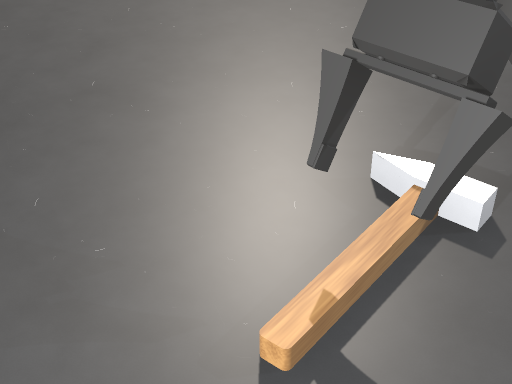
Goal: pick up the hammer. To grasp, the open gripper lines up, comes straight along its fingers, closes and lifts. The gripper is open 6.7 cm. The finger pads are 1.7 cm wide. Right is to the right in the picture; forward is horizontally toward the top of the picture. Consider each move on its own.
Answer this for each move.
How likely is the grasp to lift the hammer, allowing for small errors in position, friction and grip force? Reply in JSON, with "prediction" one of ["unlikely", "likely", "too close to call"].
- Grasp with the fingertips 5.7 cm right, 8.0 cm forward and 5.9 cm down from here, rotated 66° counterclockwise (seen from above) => {"prediction": "likely"}
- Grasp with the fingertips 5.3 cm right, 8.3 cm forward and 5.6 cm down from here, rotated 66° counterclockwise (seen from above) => {"prediction": "likely"}
